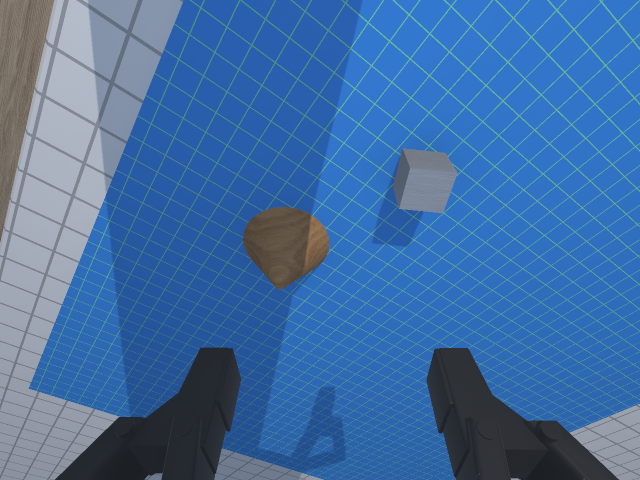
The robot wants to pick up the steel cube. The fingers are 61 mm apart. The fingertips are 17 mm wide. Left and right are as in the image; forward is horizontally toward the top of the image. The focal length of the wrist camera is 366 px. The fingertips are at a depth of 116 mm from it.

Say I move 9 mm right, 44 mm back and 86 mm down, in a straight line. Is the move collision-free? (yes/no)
no

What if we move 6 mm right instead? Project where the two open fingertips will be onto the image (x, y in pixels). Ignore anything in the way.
[255, 364] and [448, 364]

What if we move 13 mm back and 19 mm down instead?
[251, 341] and [412, 341]
